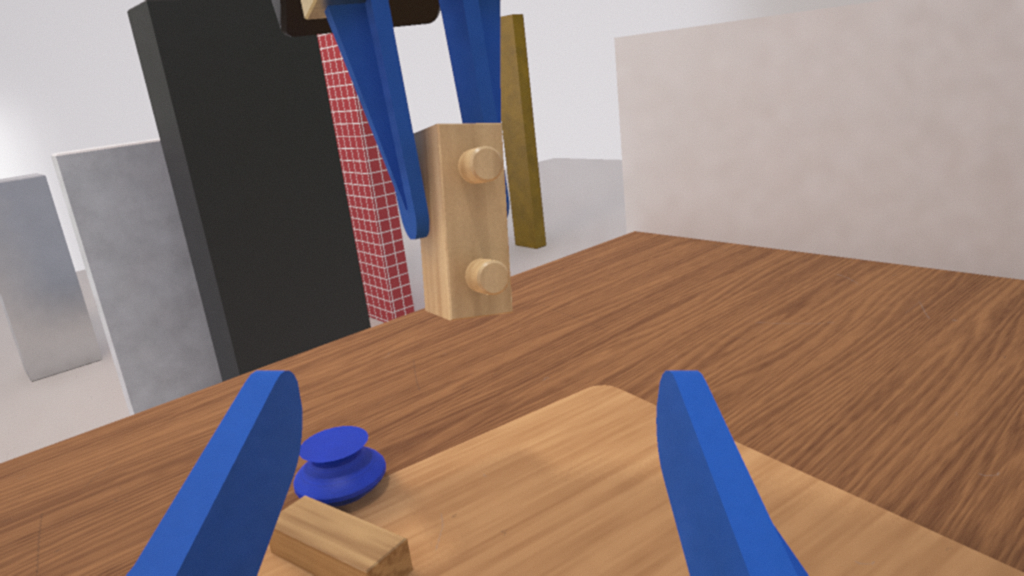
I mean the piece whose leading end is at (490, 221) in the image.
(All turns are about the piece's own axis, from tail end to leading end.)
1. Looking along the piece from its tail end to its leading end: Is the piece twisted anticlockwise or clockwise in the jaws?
Anticlockwise
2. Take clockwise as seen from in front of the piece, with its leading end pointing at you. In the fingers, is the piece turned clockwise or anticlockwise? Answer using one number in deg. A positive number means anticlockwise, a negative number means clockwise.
-7
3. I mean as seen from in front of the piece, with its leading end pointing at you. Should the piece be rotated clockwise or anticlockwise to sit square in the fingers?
Anticlockwise
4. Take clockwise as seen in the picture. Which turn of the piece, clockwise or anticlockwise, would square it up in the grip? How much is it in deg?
7° anticlockwise
